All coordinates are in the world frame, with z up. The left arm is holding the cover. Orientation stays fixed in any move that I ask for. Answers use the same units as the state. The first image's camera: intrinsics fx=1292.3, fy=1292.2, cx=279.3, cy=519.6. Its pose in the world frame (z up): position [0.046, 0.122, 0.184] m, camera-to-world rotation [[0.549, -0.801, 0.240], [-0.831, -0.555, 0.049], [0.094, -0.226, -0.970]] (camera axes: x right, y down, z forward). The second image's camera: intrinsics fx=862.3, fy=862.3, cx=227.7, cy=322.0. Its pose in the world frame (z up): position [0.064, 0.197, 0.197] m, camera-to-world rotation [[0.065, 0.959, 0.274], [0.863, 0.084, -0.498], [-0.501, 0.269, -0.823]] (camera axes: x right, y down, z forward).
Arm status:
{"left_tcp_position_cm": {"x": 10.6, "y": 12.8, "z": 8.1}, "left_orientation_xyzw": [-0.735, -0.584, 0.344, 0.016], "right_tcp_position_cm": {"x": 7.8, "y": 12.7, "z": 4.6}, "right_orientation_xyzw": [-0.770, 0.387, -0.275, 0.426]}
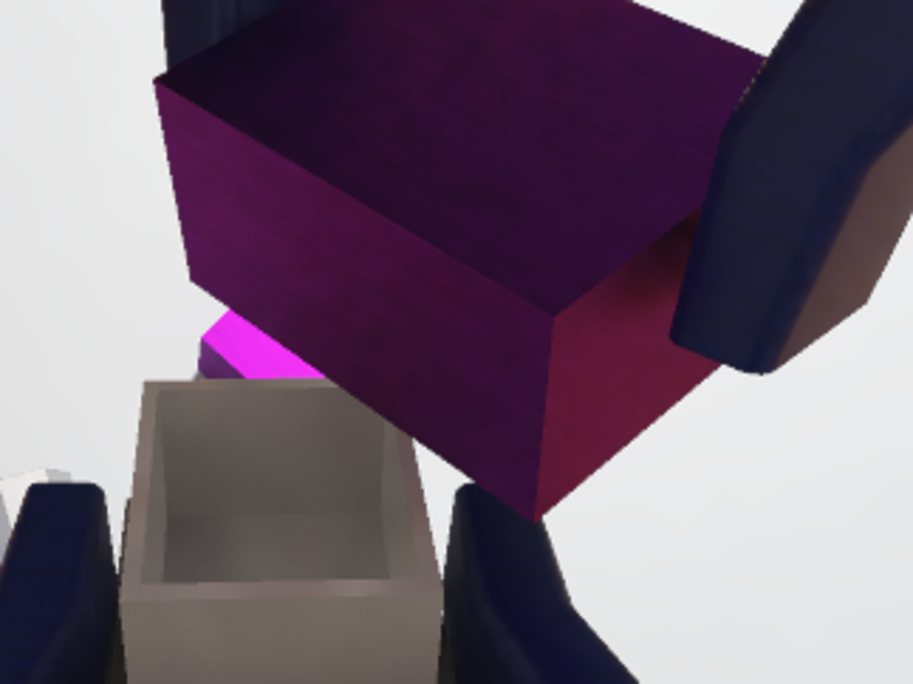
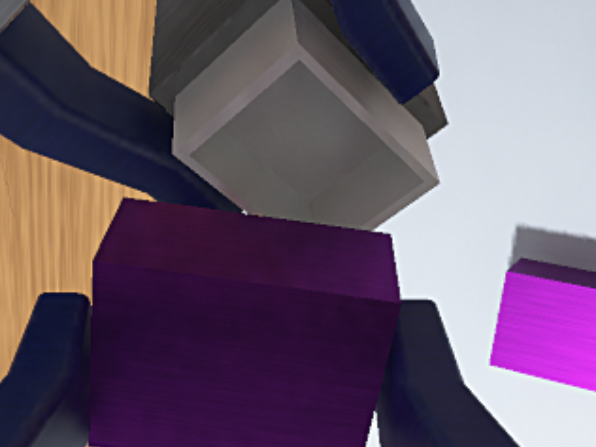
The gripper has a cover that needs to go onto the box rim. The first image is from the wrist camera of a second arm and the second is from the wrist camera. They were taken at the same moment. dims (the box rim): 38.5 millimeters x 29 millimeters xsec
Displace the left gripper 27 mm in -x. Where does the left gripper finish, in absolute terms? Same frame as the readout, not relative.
{"x": 7.9, "y": 12.8, "z": 8.1}
